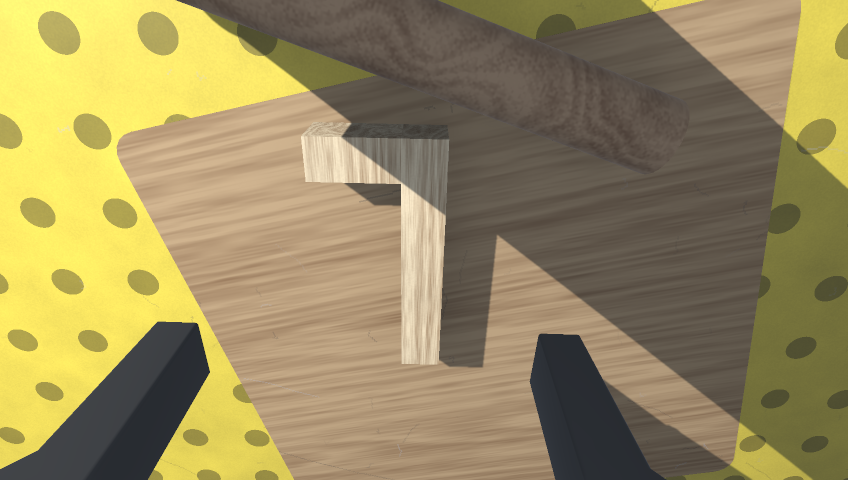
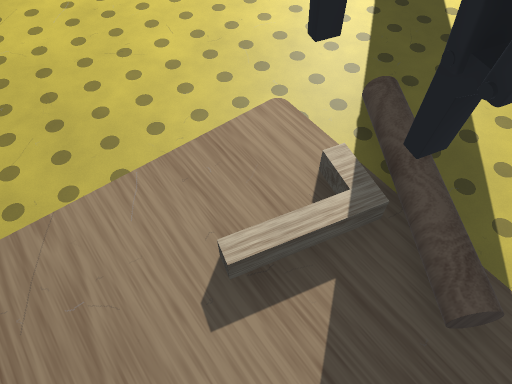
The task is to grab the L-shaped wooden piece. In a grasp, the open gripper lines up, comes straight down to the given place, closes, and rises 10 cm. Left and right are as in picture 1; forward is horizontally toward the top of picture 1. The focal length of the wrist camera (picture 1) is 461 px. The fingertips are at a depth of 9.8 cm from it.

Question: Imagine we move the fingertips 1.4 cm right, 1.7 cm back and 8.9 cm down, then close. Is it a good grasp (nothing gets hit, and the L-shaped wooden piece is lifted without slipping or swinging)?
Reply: Yes.
